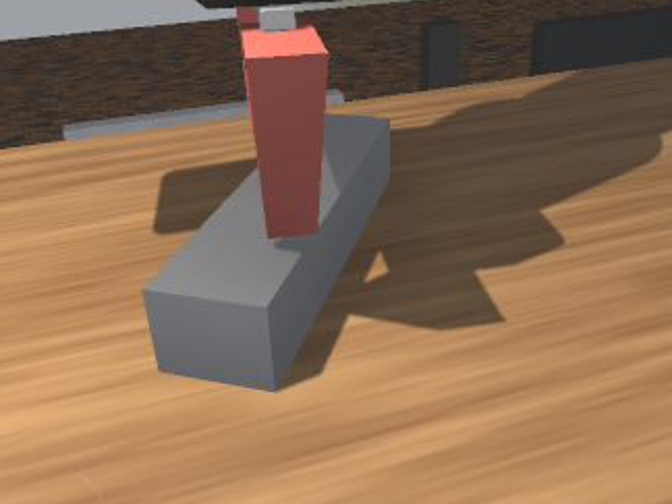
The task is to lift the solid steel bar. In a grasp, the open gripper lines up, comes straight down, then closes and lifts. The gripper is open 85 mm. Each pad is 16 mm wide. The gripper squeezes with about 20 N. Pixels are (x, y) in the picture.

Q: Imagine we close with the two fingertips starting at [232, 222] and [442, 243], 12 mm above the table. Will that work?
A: Yes.
